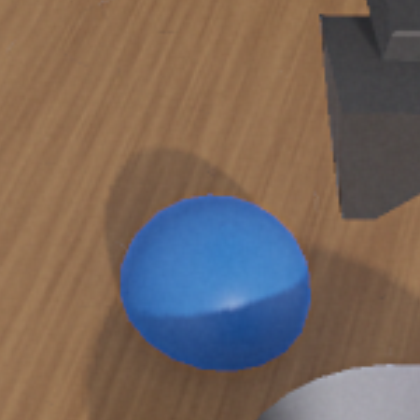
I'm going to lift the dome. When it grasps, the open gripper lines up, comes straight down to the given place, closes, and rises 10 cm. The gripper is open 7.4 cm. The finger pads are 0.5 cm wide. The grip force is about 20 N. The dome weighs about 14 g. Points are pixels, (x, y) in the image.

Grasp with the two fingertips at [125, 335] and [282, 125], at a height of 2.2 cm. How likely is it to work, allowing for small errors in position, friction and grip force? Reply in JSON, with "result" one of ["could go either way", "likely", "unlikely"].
{"result": "unlikely"}
